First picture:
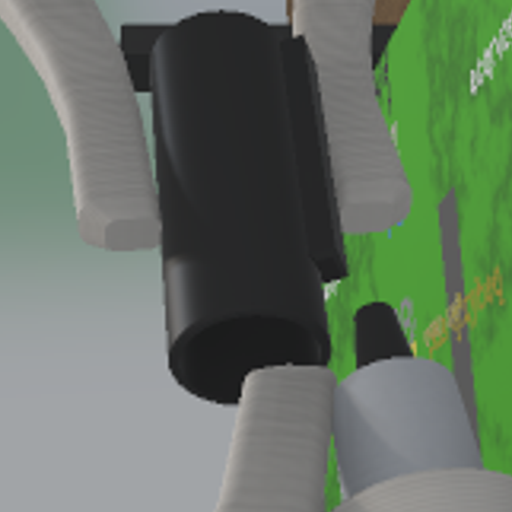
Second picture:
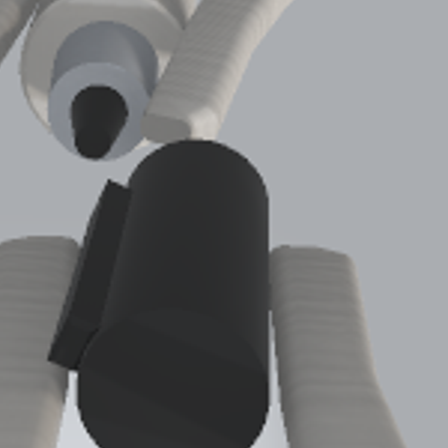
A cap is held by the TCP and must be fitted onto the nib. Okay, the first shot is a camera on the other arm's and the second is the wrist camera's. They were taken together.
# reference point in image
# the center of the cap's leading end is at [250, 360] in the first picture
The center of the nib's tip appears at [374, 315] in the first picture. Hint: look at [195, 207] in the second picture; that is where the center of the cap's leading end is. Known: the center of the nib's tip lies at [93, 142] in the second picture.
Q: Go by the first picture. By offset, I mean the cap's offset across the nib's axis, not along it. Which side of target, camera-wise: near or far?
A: Far.

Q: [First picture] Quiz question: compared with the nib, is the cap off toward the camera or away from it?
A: Away from it

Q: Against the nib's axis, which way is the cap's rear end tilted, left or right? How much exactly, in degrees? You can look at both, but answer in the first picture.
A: right, 3°

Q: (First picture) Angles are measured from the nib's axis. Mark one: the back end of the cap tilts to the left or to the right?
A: right

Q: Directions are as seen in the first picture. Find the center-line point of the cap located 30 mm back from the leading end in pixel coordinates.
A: [225, 119]

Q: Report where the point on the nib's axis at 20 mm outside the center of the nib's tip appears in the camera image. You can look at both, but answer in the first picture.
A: [336, 151]

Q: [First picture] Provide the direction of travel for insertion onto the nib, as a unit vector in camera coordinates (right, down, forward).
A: [0.18, 0.79, -0.58]

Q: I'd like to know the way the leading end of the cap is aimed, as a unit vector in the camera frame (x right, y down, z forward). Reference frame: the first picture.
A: [0.14, 0.81, -0.58]

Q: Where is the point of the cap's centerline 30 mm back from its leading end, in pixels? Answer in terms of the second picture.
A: [178, 348]

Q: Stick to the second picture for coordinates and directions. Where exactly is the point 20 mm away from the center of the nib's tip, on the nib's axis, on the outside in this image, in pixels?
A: [77, 224]

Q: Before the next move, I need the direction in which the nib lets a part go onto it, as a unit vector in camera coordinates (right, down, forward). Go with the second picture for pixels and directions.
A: [0.05, -0.41, 0.91]

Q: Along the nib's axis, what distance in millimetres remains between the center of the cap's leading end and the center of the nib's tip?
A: 0.8 mm

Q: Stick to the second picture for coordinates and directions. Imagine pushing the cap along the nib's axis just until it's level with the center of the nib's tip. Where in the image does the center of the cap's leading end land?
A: [195, 204]

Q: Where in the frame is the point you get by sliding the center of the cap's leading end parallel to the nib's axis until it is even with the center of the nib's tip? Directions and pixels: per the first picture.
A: [252, 367]

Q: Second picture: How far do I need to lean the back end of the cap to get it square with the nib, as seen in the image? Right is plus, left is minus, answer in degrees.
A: 3°

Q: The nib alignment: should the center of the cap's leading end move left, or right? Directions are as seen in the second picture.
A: left

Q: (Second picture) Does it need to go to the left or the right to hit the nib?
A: left
